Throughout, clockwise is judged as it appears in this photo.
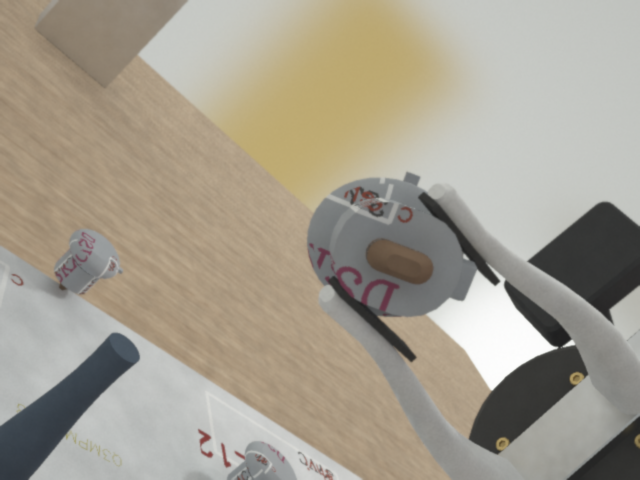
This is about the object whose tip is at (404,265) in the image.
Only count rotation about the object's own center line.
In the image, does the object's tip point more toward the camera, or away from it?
toward

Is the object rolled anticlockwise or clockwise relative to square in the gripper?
anticlockwise

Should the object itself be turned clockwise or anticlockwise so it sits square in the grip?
clockwise
